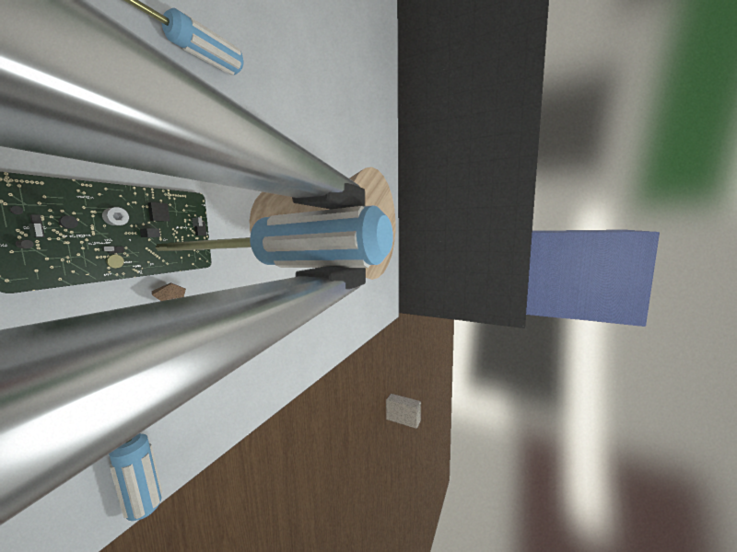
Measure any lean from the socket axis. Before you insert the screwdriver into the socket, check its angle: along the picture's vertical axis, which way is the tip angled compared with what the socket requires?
Down
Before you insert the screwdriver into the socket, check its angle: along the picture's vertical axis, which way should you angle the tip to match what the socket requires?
Up
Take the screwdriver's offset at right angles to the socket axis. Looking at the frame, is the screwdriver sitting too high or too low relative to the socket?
Too low
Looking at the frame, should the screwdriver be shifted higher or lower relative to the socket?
Higher
